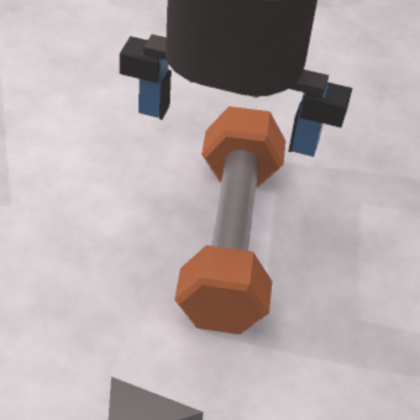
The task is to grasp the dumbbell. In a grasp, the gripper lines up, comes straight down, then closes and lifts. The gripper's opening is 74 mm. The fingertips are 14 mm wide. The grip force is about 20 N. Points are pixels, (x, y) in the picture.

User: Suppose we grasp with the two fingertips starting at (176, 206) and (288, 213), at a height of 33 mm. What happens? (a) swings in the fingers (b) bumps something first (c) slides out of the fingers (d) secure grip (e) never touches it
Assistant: c
